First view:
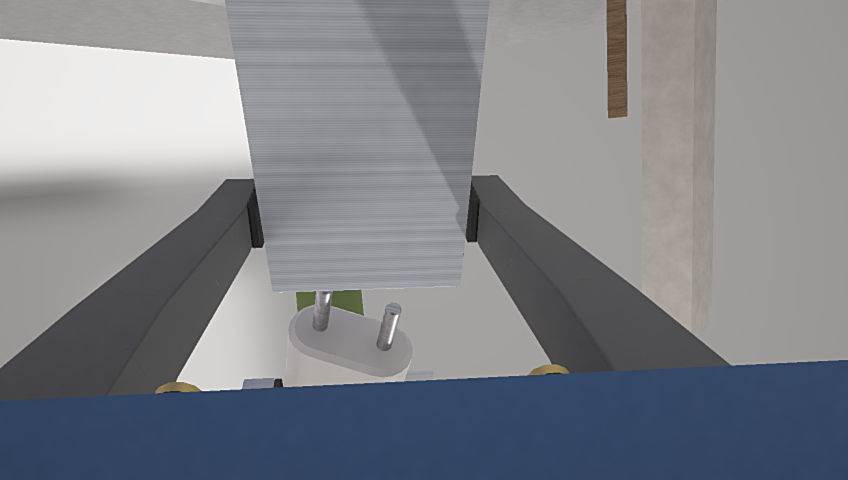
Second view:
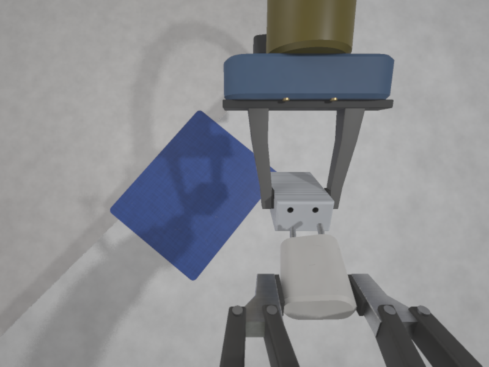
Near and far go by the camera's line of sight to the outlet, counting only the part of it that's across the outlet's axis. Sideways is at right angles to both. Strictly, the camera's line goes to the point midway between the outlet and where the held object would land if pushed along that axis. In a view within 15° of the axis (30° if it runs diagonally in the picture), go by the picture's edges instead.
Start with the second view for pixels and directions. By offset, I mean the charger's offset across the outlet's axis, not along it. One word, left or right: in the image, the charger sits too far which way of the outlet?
left

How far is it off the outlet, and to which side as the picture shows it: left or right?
3 mm to the left

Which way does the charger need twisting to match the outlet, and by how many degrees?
Clockwise, 17°

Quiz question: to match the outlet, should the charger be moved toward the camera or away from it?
Toward it

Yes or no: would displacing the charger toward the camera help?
Yes

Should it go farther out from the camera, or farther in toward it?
Farther in toward the camera, 5 mm.

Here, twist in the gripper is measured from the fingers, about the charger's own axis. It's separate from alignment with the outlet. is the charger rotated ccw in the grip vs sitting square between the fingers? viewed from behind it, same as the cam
yes

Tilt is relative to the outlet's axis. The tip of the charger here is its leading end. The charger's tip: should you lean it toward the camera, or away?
away

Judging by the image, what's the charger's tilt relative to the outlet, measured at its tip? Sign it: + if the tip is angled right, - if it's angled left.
12°

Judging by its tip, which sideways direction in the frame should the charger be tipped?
Left
